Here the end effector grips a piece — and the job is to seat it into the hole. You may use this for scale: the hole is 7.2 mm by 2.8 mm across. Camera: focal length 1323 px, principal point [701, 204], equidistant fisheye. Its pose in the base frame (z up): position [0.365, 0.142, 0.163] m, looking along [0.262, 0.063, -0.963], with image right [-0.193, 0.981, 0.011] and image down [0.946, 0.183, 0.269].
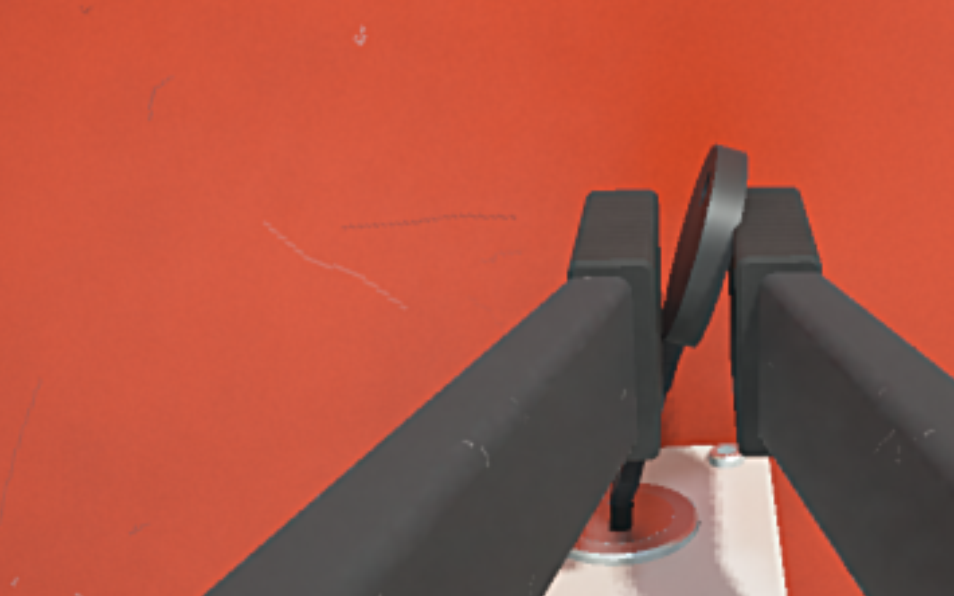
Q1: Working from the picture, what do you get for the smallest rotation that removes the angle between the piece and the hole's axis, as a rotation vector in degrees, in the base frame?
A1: [2, -8, 19]
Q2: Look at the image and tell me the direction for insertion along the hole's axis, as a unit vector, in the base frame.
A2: [0.97, 0.24, 0.00]
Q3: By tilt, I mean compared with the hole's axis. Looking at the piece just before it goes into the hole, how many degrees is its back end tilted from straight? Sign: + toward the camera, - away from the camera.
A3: +10°
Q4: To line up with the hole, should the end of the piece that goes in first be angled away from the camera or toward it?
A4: toward
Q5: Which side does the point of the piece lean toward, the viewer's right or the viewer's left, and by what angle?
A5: The viewer's left, 19°
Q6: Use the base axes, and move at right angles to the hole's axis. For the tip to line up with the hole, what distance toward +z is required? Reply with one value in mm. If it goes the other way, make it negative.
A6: 0
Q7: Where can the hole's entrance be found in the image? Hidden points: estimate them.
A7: [621, 516]
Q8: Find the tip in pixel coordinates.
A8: [619, 502]
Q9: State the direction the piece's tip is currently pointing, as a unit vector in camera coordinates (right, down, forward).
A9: [-0.28, 0.88, 0.38]
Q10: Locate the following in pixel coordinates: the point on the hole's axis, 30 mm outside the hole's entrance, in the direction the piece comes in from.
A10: [601, 281]
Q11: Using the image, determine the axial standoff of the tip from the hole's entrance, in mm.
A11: 2
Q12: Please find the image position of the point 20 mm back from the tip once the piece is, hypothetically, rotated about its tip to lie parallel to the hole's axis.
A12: [605, 348]
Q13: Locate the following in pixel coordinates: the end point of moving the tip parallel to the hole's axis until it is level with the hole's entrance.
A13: [620, 516]
